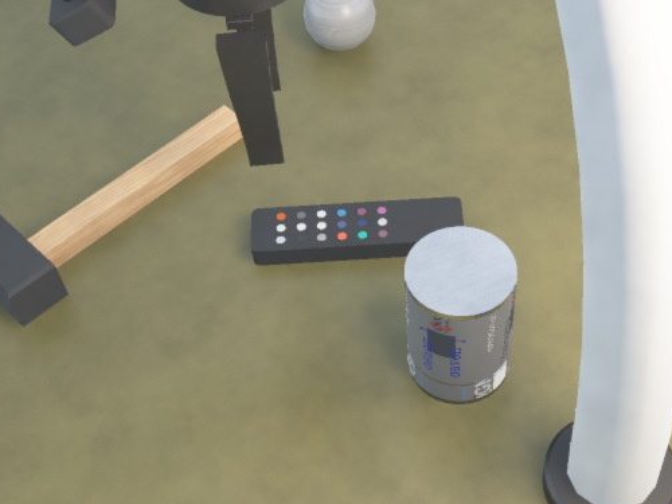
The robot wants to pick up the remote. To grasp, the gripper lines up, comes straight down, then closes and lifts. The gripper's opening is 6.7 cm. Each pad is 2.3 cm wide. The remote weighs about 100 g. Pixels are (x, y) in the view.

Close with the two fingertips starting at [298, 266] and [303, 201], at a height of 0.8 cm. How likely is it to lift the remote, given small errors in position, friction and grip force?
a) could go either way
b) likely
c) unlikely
b
